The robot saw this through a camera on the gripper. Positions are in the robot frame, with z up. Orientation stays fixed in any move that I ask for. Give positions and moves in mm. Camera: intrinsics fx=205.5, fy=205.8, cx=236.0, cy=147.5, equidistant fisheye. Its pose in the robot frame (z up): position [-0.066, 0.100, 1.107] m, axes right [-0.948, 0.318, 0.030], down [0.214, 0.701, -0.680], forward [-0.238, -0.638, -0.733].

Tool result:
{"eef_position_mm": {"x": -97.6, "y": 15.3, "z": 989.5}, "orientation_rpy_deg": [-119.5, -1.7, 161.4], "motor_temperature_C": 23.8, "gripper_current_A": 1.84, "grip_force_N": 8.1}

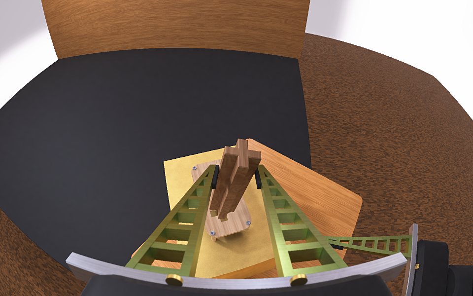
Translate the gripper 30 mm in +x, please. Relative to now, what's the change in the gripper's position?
{"x": 30.0, "y": 0.0, "z": 0.0}
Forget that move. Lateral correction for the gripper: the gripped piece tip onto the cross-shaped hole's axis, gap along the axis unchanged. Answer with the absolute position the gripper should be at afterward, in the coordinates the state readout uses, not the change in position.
{"x": -99.6, "y": 4.8, "z": 989.5}
